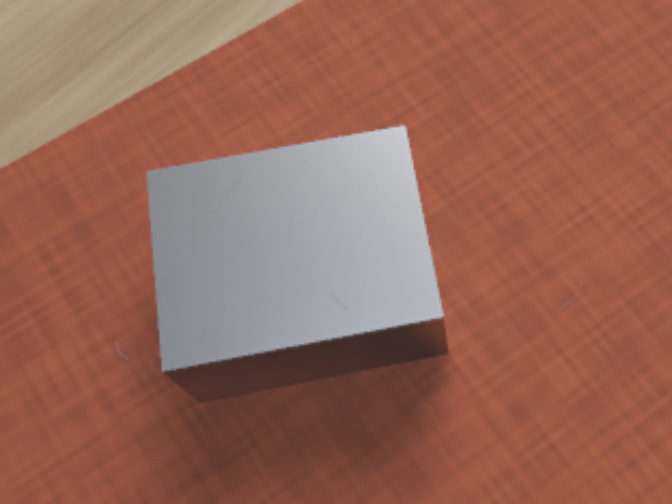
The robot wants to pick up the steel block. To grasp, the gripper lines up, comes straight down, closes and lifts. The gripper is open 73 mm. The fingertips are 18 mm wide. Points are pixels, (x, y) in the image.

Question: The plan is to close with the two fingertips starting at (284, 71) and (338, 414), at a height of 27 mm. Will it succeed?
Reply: No.
